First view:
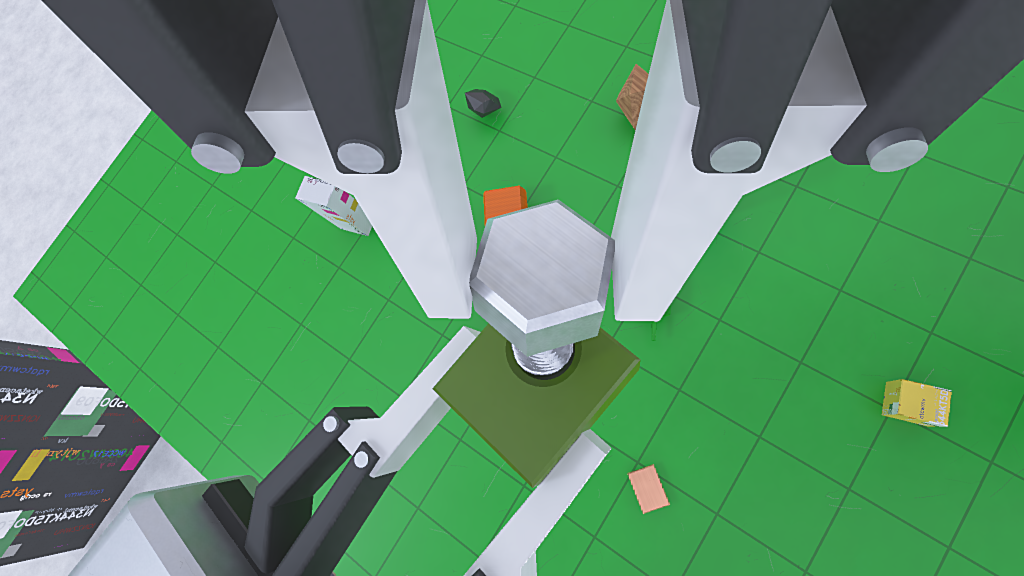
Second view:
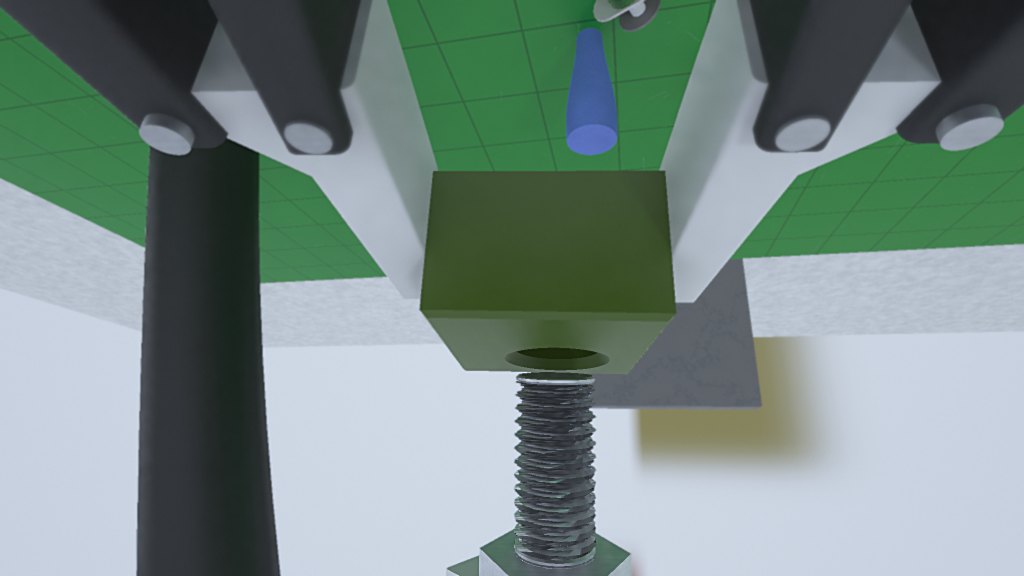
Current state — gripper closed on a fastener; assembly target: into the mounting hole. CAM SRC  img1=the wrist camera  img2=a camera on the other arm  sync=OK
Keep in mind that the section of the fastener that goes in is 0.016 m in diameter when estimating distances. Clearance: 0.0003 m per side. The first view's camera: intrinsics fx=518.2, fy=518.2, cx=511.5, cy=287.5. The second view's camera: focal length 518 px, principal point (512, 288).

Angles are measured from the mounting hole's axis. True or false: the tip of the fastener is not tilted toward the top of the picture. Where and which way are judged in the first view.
True
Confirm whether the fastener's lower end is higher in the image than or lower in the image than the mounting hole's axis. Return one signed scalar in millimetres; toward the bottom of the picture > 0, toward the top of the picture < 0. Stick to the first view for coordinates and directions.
0.2
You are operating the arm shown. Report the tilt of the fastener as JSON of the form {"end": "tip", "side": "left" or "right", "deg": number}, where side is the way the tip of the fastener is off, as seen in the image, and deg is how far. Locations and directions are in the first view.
{"end": "tip", "side": "left", "deg": 9.7}
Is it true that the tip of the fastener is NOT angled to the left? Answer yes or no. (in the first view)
no
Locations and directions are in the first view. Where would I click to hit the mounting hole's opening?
(543, 347)
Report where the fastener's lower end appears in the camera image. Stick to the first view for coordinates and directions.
(542, 347)
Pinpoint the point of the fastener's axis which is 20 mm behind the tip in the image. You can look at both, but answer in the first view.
(542, 316)
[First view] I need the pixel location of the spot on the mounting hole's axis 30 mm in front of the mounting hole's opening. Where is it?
(520, 327)
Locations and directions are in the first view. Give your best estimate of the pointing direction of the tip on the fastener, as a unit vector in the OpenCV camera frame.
[0.05, 0.45, 0.89]
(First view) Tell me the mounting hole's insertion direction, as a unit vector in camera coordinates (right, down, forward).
[0.22, 0.26, 0.94]
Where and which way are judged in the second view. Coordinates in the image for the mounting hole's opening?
(556, 360)
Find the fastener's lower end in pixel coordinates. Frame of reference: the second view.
(555, 374)
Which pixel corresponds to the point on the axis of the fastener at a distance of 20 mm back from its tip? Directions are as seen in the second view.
(554, 479)
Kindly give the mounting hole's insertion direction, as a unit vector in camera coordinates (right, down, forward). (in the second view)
[0.03, -0.94, 0.34]
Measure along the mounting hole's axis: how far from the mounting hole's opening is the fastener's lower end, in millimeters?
3.0 mm
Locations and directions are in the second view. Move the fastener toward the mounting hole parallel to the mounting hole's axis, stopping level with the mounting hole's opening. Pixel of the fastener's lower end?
(555, 360)
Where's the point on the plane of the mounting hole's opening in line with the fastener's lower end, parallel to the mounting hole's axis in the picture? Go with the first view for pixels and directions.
(543, 348)
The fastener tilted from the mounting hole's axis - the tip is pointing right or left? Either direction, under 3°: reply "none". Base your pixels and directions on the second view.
none
